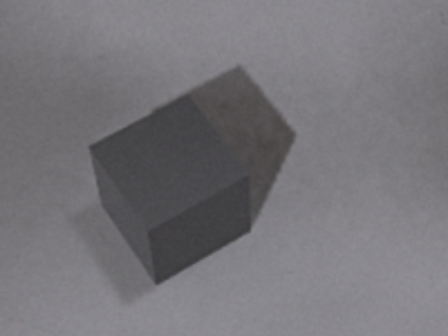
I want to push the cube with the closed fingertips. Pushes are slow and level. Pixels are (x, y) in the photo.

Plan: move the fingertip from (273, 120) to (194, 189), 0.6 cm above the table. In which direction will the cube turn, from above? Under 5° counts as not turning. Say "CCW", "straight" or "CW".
straight
